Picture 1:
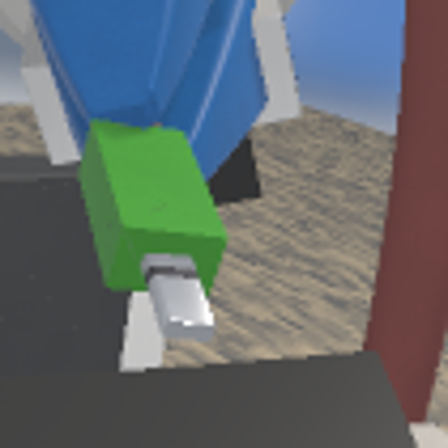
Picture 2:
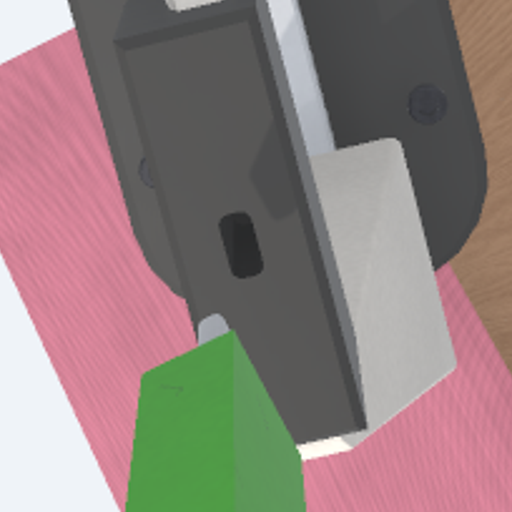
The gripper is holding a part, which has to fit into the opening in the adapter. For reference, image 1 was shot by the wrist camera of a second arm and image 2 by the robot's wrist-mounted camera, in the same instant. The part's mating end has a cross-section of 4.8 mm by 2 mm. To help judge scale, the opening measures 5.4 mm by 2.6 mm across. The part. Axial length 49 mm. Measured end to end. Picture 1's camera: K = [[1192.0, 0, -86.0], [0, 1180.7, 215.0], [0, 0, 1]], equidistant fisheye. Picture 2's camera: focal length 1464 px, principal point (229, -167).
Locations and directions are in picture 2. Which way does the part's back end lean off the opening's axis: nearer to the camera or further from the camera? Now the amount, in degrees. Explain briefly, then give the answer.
If it were straight, the part would be seen about 28° from end-on
It's seen about 26° from end-on
Its back end leans 28 - 26 = 2° nearer to the camera, so its tip points further from the camera
=> 2° nearer
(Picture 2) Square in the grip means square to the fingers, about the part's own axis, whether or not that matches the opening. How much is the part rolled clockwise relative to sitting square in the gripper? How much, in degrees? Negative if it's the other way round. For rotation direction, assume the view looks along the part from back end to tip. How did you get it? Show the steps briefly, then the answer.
Across its tip, its midline runs from (210, 348) to (234, 337)
Square in the fingers, that would run from (209, 343) to (235, 343)
So it's rolled about 27° anticlockwise
=> -27
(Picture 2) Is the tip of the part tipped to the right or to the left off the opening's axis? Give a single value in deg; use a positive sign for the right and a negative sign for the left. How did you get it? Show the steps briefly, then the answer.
Tip at (222, 343)
20 mm back along its center line: (221, 499)
If it were straight, that would be at (213, 507)
The difference has a component of 6.9 px to the right
At about 16.63 px/mm, that's 6.9 / 16.63 = 0.4 mm
Its back end leans asin(0.4 / 20) = 1° that way, so its tip points to the left
=> -1
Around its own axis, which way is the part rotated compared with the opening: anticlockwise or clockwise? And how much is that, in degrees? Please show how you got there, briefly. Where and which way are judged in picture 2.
Across its tip, its midline runs from (210, 348) to (234, 337)
Matched to the opening, that would run from (209, 346) to (235, 339)
So it's rolled about 12° anticlockwise
=> 12° anticlockwise
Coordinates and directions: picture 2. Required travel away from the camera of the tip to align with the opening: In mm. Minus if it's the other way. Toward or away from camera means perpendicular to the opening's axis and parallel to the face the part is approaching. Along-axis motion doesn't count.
-4.5
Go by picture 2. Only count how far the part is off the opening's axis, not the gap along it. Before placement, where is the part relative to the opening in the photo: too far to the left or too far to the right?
It's too far to the left.
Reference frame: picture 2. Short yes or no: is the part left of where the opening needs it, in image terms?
Yes
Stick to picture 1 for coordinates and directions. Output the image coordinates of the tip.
(188, 331)
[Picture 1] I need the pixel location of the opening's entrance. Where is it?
(153, 411)
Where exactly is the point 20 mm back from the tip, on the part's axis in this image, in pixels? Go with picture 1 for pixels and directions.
(148, 207)
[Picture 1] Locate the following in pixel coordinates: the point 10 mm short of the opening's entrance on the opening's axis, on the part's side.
(136, 333)
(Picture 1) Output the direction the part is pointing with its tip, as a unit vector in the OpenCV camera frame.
[0.01, 0.53, -0.85]
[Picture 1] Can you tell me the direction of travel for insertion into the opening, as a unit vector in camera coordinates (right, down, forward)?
[-0.01, 0.56, -0.83]
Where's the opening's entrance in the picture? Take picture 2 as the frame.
(241, 245)
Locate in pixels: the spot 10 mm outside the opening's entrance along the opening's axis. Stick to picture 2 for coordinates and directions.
(239, 305)
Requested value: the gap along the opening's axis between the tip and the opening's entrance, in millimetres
7.0
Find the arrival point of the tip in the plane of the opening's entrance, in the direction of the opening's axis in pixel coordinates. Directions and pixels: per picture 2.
(224, 299)
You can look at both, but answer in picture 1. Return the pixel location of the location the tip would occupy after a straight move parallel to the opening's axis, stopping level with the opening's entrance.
(203, 386)
